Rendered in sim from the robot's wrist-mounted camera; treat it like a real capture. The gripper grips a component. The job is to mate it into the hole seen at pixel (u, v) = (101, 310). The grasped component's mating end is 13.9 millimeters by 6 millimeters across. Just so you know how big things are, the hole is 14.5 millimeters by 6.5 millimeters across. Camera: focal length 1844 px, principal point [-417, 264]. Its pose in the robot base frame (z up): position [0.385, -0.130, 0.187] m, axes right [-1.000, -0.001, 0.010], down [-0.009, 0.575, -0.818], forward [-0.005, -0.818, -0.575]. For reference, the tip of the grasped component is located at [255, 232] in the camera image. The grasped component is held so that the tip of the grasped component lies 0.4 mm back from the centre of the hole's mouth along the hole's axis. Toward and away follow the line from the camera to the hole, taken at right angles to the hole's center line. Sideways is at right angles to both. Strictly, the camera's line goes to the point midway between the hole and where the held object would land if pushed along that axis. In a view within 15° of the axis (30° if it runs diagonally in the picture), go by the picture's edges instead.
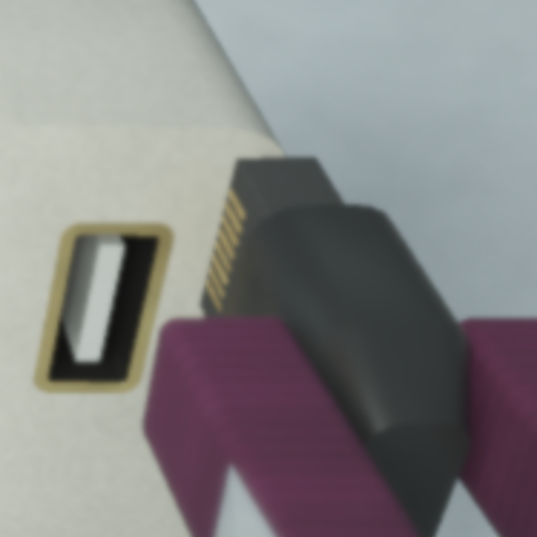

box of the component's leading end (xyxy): [197, 154, 316, 305]
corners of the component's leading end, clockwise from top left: [235, 155], [316, 154], [274, 304], [197, 305]
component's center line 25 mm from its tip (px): [377, 456]
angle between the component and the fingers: 7°
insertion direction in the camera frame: [0.00, -0.57, 0.82]
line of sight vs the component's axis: 41°
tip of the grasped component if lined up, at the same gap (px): [102, 313]
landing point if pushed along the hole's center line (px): [253, 229]
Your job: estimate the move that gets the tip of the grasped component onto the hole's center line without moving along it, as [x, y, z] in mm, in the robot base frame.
[10.2, 0.0, -7.8]
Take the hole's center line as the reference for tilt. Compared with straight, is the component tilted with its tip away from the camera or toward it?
It's tilted with its tip toward the camera.
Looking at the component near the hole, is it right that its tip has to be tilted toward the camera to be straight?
No
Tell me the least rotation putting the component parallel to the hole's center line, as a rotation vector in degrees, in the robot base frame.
[2, 0, -1]
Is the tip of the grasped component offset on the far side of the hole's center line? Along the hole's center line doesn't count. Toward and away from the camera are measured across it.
no
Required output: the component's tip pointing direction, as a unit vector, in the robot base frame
[0.02, -1.00, 0.03]
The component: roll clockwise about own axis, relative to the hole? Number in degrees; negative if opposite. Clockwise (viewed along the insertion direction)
-1
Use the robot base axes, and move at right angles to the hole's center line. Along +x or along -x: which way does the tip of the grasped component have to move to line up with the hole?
+x
